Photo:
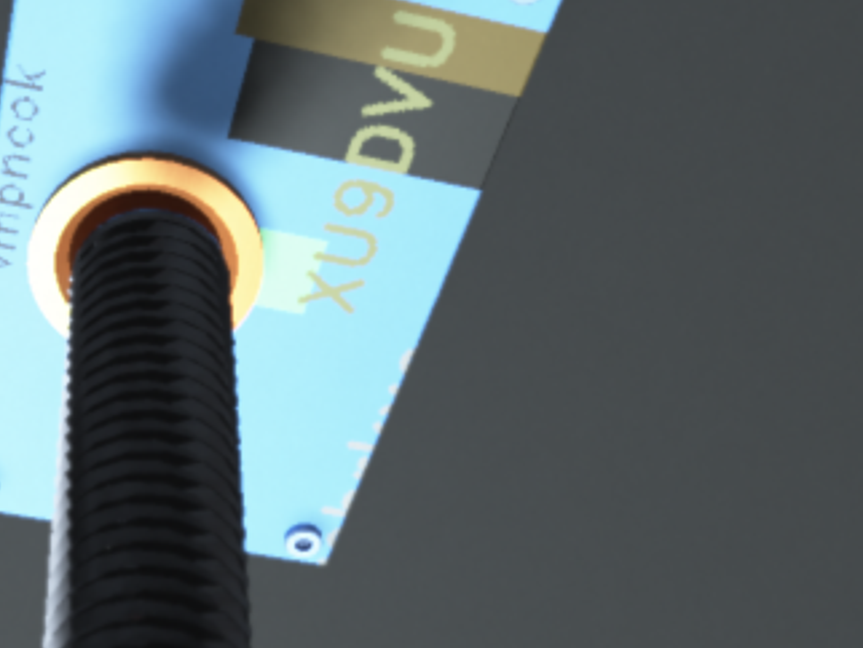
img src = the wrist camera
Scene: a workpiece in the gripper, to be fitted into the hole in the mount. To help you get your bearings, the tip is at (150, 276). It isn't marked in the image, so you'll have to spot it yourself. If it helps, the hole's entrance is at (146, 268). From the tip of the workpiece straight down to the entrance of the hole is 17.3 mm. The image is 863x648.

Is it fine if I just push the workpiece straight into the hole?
Not yet. Shift the workpiece 1 mm to the left and 10 mm further from the camera. Then push it straight in.
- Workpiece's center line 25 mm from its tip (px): (149, 401)
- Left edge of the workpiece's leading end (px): (77, 275)
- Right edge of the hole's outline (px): (223, 268)
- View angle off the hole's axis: 32°
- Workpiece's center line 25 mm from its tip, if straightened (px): (149, 401)
